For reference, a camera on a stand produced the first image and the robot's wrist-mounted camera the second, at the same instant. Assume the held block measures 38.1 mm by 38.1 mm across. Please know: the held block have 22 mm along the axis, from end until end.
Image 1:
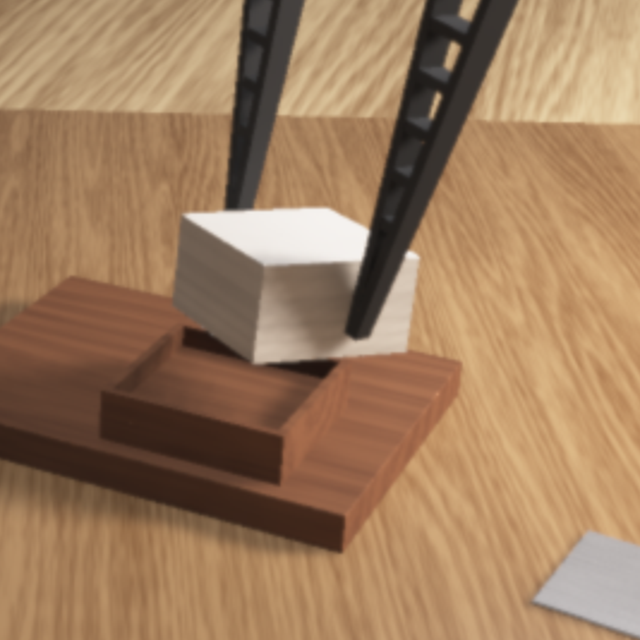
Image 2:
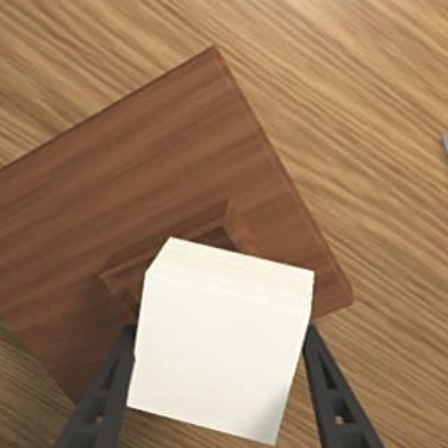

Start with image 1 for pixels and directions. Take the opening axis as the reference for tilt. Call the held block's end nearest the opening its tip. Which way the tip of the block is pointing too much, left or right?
It points too much to the left.
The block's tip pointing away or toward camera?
toward
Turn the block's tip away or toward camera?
away
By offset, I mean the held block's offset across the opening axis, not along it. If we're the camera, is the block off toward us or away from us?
toward us
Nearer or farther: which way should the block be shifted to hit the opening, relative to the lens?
Farther
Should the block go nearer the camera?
No
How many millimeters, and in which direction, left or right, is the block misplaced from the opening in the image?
12.2 mm, right
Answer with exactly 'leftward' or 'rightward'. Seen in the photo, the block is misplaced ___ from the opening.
rightward
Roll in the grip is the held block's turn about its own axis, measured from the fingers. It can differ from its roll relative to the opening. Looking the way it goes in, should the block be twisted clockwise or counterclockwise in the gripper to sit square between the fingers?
It should be twisted counterclockwise in the gripper.
